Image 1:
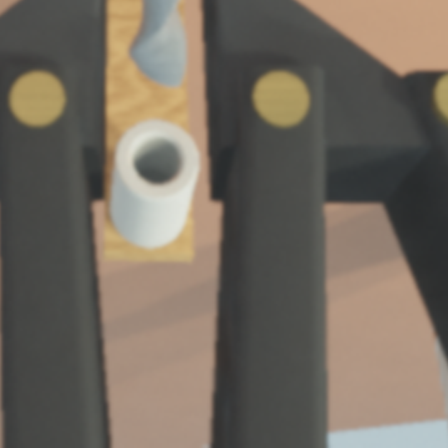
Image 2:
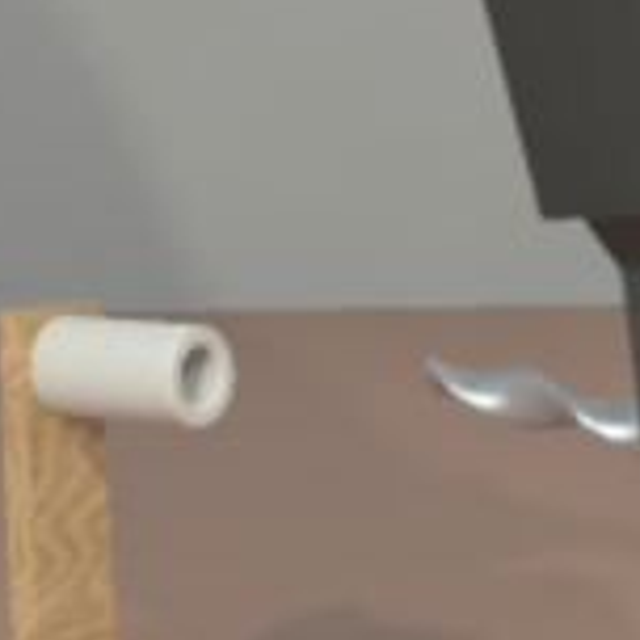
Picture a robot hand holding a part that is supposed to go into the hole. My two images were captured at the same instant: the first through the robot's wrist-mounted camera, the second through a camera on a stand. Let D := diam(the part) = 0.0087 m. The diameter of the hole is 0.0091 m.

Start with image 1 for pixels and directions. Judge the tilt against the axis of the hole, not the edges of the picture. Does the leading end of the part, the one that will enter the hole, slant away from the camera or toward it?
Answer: toward
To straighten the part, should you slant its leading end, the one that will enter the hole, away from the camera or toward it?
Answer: away
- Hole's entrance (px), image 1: (156, 158)
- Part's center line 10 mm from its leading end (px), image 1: (156, 29)
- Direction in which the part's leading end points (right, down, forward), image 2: [-0.89, -0.24, 0.38]
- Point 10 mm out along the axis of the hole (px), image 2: (254, 381)
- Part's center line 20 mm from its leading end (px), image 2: (555, 405)
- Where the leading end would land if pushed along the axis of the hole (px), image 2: (213, 358)
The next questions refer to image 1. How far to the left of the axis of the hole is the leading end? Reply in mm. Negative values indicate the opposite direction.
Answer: 2
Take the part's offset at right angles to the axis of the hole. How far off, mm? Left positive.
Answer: 2 mm
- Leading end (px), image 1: (157, 69)
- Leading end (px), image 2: (437, 377)
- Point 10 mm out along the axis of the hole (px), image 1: (160, 137)
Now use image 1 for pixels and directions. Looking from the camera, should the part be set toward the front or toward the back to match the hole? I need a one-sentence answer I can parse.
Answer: It should be set toward the back.
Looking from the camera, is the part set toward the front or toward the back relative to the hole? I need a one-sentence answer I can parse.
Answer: It is set toward the front.
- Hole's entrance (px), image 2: (202, 377)
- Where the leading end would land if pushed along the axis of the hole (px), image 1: (142, 171)
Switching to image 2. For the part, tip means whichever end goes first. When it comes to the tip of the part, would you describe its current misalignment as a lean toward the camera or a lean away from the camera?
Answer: Toward
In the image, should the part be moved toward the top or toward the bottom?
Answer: Bottom
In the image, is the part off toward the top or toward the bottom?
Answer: Top
